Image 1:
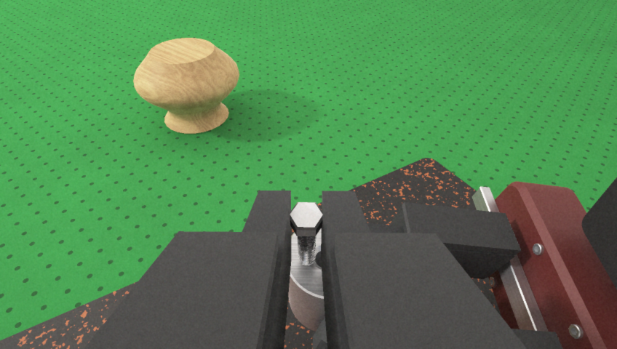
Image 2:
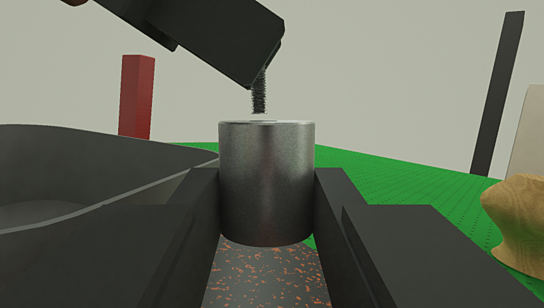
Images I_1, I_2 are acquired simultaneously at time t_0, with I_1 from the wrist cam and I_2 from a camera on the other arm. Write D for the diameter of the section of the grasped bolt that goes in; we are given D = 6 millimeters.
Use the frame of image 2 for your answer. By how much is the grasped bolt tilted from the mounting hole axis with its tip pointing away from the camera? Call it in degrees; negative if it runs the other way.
-1
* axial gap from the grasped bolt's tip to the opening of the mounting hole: 2.3 mm

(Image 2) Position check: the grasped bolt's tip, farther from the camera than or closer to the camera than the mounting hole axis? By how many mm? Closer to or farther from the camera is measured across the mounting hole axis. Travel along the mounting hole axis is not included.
farther, 6.5 mm

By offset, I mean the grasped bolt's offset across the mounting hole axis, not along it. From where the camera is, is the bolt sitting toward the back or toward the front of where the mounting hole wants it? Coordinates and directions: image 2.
back
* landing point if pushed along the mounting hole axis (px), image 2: (259, 120)
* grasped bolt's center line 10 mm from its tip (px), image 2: (258, 85)
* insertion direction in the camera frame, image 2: [0.00, 0.99, 0.14]
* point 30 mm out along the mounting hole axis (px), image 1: (329, 208)
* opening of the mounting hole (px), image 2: (263, 120)
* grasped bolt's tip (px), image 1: (306, 257)
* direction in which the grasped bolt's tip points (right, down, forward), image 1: [0.02, 0.62, 0.78]
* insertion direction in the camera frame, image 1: [0.01, 0.65, 0.76]

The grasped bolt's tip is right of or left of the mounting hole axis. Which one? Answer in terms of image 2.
left

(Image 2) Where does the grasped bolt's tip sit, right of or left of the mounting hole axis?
left
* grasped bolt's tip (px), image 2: (259, 114)
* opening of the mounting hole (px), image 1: (325, 257)
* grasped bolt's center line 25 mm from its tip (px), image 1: (306, 220)
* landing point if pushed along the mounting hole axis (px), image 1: (306, 260)
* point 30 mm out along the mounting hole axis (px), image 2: (263, 28)

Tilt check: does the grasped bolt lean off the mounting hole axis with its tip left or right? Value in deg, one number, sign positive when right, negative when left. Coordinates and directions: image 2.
2

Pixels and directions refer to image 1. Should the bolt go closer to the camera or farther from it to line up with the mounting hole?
Farther

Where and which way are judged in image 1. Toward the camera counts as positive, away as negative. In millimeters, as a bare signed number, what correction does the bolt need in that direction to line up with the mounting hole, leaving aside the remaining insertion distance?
-1.9
